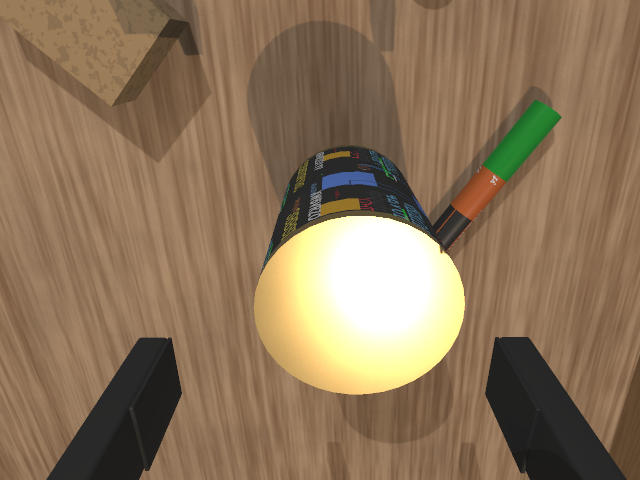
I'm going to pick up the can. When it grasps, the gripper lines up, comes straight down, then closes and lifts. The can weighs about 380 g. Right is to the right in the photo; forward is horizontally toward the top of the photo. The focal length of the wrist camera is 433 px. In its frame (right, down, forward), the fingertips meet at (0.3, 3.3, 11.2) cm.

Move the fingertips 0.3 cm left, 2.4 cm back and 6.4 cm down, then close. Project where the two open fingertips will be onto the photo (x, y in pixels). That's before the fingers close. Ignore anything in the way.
(226, 309) and (420, 308)

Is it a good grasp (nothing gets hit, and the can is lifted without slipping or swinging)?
No
